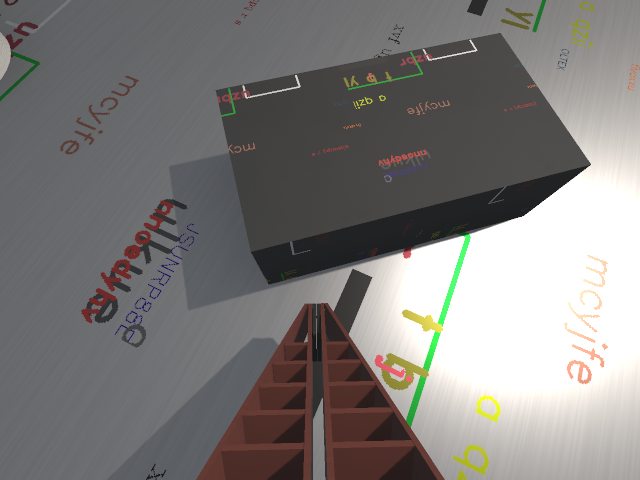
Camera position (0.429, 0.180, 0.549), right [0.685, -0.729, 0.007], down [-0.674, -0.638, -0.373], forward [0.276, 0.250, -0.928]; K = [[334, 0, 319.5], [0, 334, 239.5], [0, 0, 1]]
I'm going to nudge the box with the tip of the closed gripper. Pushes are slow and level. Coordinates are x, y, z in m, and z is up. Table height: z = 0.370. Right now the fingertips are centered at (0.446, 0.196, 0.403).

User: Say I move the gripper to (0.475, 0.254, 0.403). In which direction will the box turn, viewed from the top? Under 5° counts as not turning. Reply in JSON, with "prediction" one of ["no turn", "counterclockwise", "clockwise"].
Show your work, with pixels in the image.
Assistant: The push goes from (316, 316) to (273, 193).
In the image, it goes mostly up.
The center of mass is at (384, 159). Projected to the push's height, it's at (386, 151).
The push's line passes left of the center of mass.
Pushing up, left of the center of mass, turns it clockwise.
Answer: {"prediction": "clockwise"}

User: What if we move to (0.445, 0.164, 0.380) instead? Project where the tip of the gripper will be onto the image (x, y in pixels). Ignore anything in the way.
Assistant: (365, 374)

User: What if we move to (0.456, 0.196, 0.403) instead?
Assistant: (332, 299)

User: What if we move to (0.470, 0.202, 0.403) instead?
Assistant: (344, 268)
